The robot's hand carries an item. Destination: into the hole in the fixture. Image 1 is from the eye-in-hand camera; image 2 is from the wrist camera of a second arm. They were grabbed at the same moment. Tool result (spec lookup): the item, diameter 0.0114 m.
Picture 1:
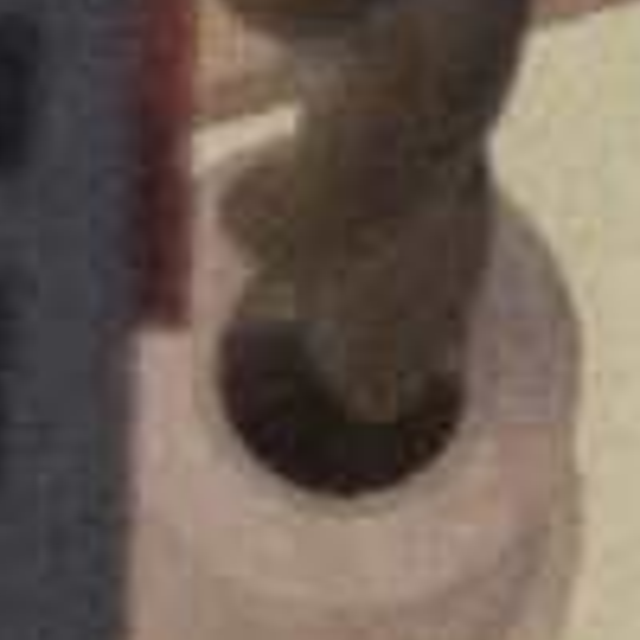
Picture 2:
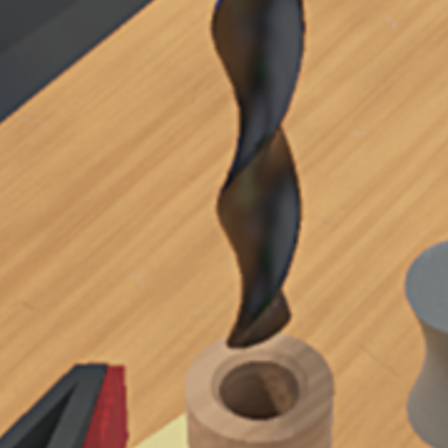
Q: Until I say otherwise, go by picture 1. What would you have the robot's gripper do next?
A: It's lined up and straight, so guide it straight in.
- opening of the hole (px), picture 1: (344, 360)
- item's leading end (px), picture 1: (350, 292)
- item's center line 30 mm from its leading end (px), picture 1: (366, 75)
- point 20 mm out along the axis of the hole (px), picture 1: (354, 236)
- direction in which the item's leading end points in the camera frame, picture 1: [0.01, 0.49, 0.87]
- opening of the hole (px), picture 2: (259, 384)
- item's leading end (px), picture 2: (259, 328)
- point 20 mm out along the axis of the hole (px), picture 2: (259, 285)
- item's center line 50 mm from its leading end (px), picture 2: (257, 34)
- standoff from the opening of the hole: 11.5 mm
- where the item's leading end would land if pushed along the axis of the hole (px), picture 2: (259, 384)
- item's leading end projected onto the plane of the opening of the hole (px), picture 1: (344, 361)
